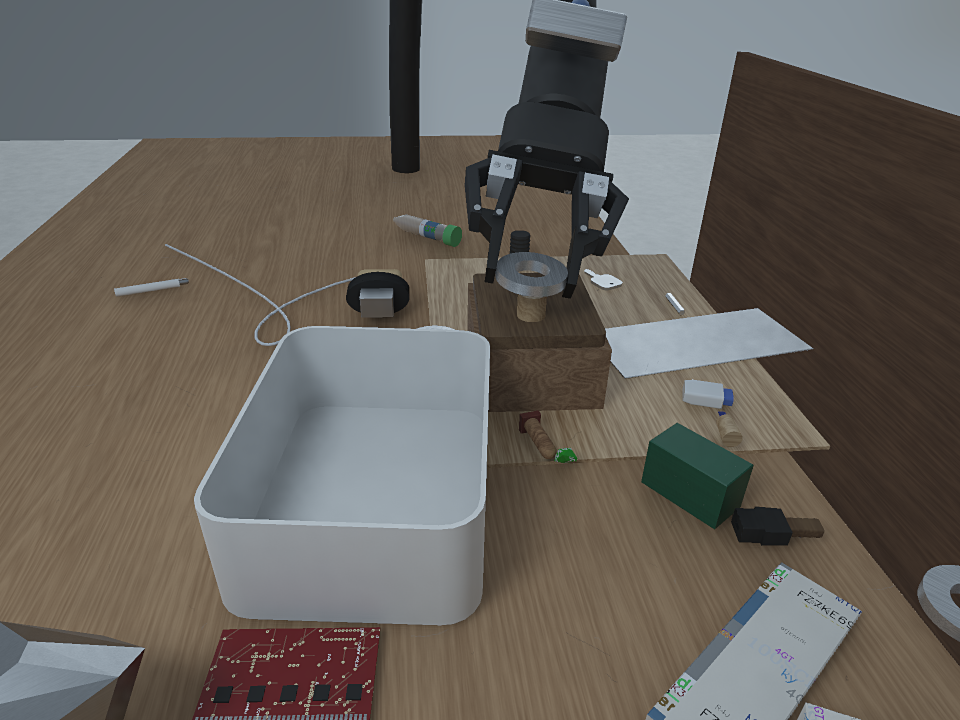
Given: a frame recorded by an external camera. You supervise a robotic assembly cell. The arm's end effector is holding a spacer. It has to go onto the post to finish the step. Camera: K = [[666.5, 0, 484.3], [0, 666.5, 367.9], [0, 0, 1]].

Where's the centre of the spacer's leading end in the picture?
[530, 278]
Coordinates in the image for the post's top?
[532, 292]
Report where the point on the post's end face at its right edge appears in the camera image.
[547, 293]
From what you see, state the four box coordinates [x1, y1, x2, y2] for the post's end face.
[518, 285, 547, 298]
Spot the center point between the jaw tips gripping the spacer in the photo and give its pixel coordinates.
[529, 283]
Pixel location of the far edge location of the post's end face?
[533, 285]
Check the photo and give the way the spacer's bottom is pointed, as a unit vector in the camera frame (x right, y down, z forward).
[-0.09, 0.80, 0.59]
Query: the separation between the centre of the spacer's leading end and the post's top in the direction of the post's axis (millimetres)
13.9 mm
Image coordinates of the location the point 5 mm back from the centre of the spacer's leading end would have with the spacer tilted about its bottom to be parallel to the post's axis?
[531, 272]
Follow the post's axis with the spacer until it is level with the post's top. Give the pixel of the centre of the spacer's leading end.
[529, 297]
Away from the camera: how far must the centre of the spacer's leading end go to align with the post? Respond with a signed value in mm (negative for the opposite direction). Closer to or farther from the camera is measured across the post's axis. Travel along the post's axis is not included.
8.7
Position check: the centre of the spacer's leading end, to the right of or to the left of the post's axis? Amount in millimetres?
left, 1.9 mm
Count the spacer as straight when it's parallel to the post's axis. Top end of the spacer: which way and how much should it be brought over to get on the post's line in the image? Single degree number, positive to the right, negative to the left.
-4°
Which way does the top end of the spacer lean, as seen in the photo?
Right
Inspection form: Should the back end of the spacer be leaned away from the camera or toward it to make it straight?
The back end should be leaned 4° away from the camera.
